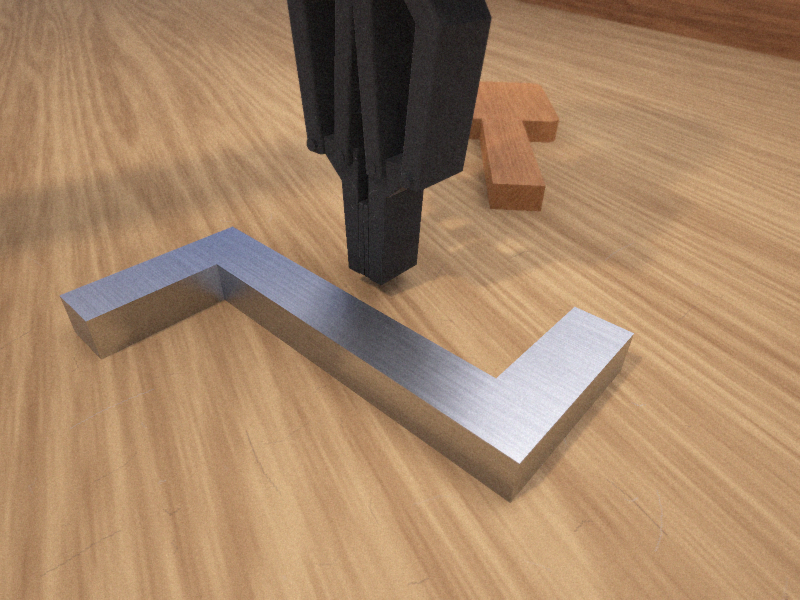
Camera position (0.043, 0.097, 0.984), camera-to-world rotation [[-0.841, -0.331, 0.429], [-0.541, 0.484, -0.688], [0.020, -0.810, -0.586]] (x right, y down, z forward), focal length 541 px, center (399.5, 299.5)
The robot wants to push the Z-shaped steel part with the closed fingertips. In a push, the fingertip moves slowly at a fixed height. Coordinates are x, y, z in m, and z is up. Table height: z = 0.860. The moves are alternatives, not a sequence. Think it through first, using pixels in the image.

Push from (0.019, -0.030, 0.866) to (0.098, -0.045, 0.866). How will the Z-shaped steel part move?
Center of mass: (339, 333)
Path: (717, 457) to (479, 326)
Looking along the push, its line passes 0.039 m right of the center of mass.
Pushing on the right turns it counterclockwise.
Answer: It slides, and turns counterclockwise by about 10° (seen from above).

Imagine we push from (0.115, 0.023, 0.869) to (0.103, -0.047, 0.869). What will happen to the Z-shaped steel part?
Center of mass: (339, 333)
Path: (315, 424) to (469, 310)
Looking along the push, its line passes 0.025 m right of the center of mass.
Pushing on the right turns it counterclockwise.
Answer: It slides, and turns counterclockwise by about 30° (seen from above).

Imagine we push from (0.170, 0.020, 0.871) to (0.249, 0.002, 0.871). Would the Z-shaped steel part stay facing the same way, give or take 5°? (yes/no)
Center of mass: (339, 333)
Path: (189, 338) to (92, 244)
Looking along the push, its line passes 0.039 m left of the center of mass.
Pushing on the left turns it clockwise.
Answer: no
